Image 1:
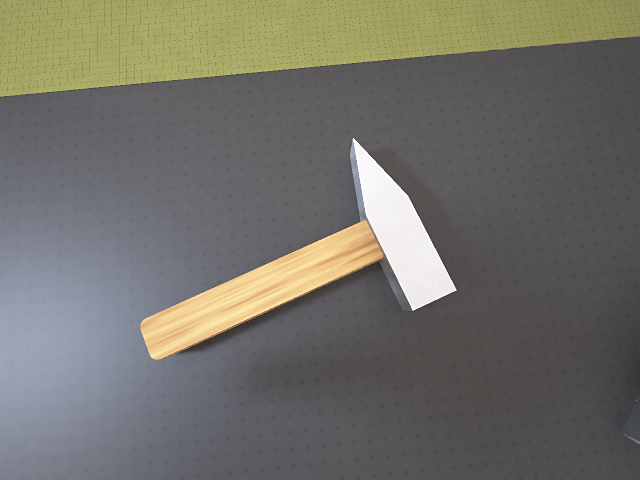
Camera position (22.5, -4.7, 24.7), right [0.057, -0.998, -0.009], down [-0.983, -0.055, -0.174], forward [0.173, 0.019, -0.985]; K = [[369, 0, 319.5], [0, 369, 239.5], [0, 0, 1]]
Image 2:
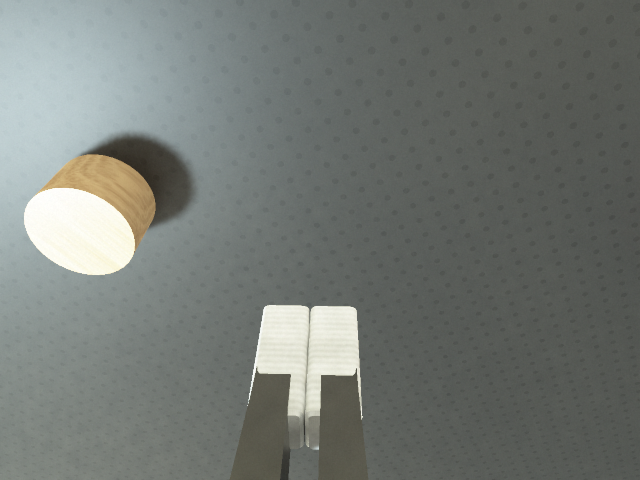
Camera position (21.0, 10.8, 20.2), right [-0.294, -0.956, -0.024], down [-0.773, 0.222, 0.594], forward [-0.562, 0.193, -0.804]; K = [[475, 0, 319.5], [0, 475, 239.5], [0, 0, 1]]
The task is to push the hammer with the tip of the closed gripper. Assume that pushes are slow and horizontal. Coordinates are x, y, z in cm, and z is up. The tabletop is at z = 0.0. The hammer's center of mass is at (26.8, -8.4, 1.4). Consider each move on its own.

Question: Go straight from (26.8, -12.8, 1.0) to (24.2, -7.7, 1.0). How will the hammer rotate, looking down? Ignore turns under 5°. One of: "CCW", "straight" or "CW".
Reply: CW

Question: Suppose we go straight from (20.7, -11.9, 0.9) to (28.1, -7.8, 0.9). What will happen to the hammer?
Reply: It slides along with almost no turn.

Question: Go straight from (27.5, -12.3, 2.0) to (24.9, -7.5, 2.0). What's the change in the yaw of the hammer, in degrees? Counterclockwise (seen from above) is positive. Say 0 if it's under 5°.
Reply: -41

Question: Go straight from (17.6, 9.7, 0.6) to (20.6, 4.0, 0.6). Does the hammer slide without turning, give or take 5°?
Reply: Yes

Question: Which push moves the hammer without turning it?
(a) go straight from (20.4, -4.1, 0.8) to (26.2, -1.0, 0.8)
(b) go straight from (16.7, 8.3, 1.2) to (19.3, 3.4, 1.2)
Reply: (b)

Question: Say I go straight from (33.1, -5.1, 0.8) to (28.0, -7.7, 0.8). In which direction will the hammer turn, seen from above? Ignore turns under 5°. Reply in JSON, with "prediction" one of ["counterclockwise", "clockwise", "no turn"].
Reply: {"prediction": "clockwise"}

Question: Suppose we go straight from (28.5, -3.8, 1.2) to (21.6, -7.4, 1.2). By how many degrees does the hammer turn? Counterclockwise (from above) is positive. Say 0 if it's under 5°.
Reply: 60

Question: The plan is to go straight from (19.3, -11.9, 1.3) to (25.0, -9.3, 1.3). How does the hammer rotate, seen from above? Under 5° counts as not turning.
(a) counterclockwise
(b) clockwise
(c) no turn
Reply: c

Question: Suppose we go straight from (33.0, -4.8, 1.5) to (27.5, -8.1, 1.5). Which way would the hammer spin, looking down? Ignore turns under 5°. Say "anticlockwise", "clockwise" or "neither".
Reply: clockwise

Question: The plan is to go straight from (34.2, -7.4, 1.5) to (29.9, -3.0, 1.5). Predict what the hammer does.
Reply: It slides, and turns counterclockwise by about 35° (seen from above).
